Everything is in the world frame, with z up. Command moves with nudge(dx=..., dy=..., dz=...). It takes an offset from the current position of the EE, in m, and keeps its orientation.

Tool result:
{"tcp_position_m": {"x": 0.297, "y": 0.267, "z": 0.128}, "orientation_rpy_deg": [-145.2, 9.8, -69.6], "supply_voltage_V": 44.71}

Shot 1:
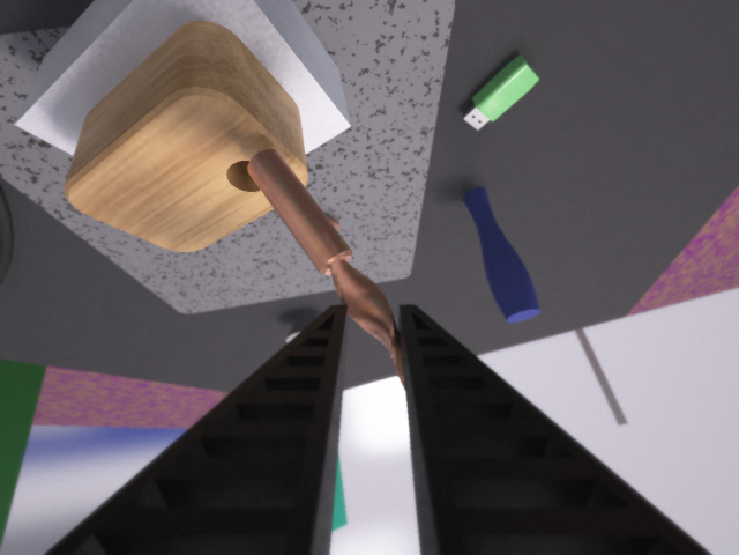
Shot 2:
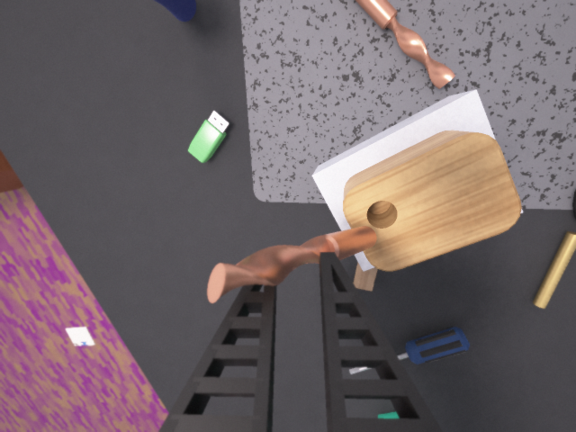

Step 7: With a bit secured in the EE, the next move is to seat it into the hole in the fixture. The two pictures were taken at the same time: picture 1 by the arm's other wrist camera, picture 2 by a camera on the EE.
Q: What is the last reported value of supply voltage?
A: 44.71 V
